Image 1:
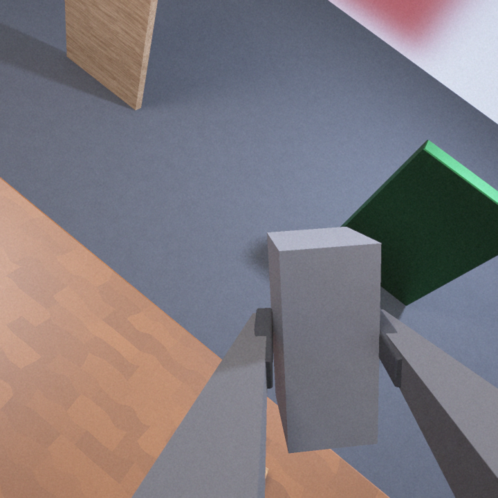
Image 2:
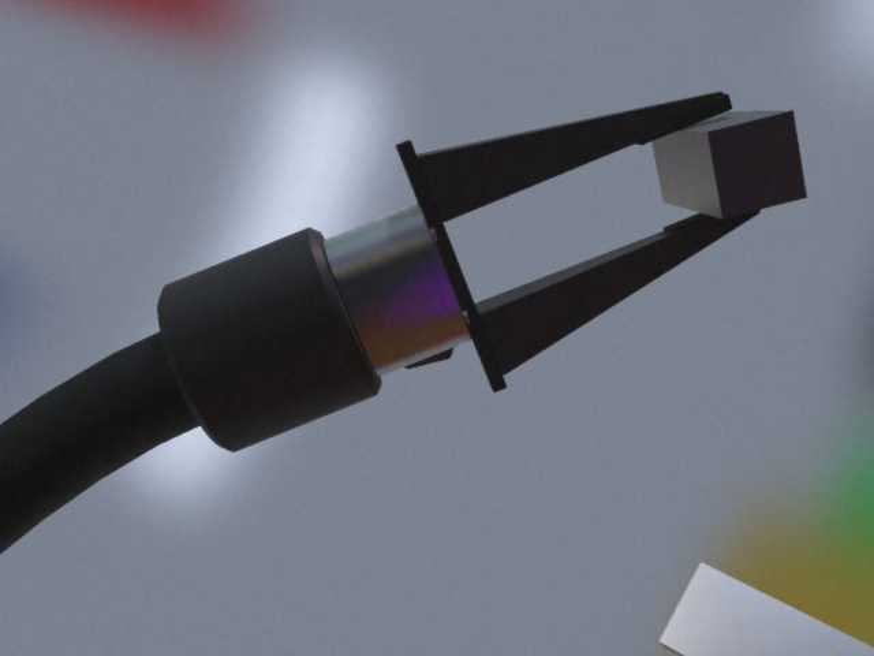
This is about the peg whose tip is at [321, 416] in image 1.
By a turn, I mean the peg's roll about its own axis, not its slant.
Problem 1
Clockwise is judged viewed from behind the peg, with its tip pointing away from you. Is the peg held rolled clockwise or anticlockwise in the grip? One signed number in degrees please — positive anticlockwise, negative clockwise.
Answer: 8
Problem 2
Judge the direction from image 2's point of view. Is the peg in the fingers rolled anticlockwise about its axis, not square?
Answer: no
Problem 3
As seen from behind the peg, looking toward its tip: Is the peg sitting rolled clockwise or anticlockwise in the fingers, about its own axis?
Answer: anticlockwise
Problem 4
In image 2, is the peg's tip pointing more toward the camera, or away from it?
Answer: toward
